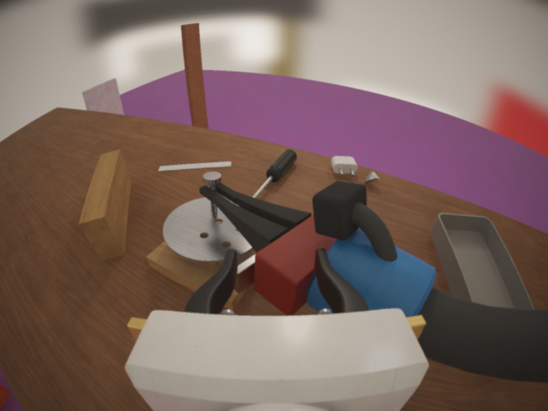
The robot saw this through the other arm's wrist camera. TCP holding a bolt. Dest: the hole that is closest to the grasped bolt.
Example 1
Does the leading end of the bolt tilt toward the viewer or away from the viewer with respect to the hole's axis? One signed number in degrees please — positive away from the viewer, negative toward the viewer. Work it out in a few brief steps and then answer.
Leading end at [214, 217]
50 mm back along its center line: [212, 177]
If it were straight, that would be at [212, 177]
The difference has a component of 0.1 px away from the viewer
At about 0.46 px/mm, that's 0.1 / 0.46 = 0.2 mm
Its rear end leans asin(0.2 / 50) = 0° that way
Final answer: 0
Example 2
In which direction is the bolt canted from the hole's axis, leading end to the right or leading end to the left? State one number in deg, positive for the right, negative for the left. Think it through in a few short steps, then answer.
Leading end at [214, 217]
50 mm back along its center line: [212, 177]
If it were straight, that would be at [212, 177]
The difference has a component of 0.1 px to the right
At about 0.98 px/mm, that's 0.1 / 0.98 = 0.1 mm
Its rear end leans asin(0.1 / 50) = 0° that way
Final answer: 0
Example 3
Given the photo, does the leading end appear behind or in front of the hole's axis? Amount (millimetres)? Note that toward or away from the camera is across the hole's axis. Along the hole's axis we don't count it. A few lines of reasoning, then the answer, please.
Leading end at [214, 217], hole at [218, 221]
Gap along the axis ≈ 2.2 mm
Pushed straight in, it lands at [214, 218]
Its miss has a component of 3.1 px away from the viewer
Scale that way ≈ 0.54 px/mm
Offset = 3.1 / 0.54 = 5.7 mm
Final answer: 5.7 mm behind
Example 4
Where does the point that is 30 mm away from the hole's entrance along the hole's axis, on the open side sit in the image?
[217, 198]
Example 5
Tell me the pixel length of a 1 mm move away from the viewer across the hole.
0.6
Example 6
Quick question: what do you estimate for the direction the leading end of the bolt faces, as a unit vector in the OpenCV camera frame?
[-0.07, 0.83, 0.55]
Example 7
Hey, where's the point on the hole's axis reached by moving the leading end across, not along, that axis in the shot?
[218, 219]
